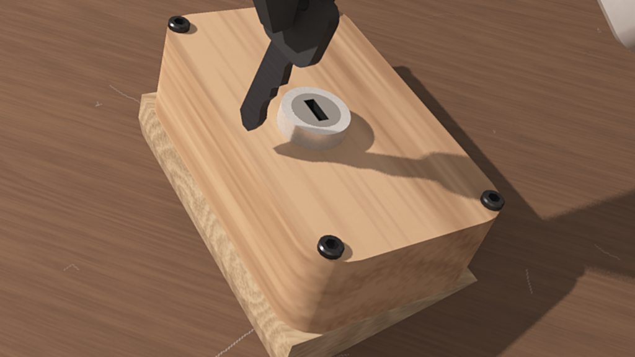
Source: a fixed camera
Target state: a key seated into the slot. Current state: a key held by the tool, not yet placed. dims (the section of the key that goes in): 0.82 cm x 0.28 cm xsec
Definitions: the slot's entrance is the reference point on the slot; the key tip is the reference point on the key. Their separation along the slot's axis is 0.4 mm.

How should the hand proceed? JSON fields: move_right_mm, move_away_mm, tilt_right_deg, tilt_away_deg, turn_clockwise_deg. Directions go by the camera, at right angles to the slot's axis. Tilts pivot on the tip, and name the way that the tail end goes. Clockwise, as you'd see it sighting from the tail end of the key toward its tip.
{"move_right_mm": 15.9, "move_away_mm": 15.8, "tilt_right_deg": -8, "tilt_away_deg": -1, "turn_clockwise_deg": 11}
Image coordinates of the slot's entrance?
[316, 109]
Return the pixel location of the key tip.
[249, 127]
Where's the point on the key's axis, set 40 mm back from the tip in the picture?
[306, 6]
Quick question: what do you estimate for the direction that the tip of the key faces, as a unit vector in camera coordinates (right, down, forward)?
[-0.38, 0.66, 0.65]
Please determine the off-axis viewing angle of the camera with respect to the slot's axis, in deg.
52°
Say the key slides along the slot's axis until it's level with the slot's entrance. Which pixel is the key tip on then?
[248, 128]
